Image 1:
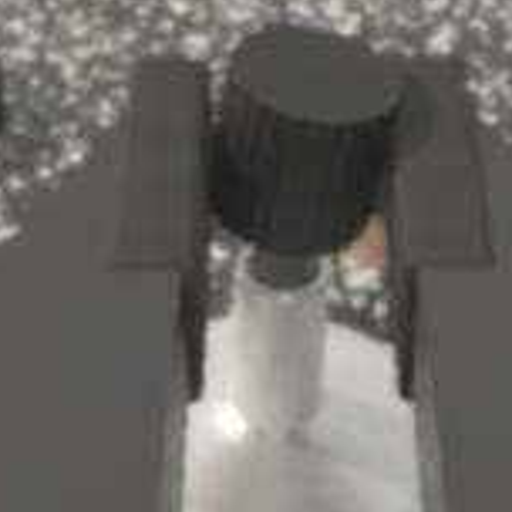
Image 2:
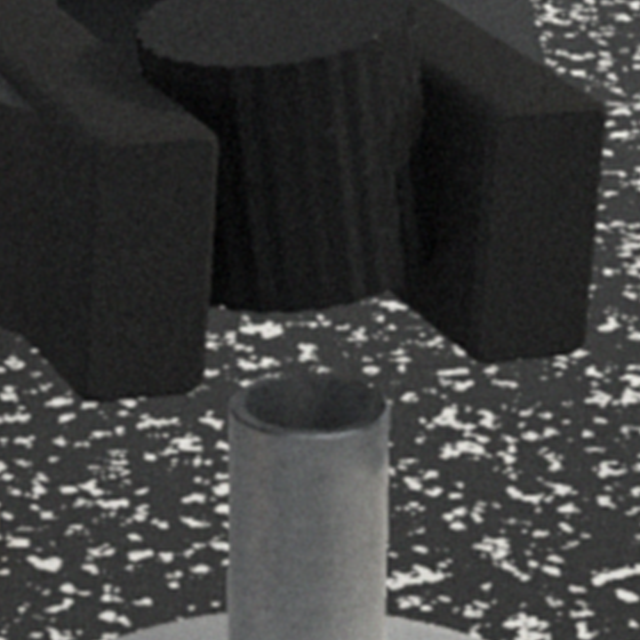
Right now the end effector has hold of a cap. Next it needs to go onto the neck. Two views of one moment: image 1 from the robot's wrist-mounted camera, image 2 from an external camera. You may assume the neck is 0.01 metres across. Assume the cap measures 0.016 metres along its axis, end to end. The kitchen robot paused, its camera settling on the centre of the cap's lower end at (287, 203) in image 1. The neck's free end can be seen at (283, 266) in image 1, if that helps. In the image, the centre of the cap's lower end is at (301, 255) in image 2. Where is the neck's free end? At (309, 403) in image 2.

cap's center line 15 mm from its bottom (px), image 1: (314, 79)
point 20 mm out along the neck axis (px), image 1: (292, 106)
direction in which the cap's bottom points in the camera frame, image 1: [-0.16, 0.78, 0.60]
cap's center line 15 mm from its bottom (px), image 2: (275, 29)
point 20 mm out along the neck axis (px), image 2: (312, 99)
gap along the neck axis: 9.4 mm
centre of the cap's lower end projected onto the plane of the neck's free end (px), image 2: (299, 394)
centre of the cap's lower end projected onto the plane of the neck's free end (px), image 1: (283, 275)
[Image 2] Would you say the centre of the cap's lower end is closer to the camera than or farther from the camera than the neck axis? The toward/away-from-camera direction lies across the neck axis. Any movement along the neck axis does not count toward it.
farther
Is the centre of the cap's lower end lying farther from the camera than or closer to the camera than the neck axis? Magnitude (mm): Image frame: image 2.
farther, 1.4 mm
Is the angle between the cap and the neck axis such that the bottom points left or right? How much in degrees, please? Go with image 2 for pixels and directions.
right, 7°
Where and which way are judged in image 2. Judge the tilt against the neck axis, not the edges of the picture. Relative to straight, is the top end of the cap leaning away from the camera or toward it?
It leans 3 degrees toward the camera.
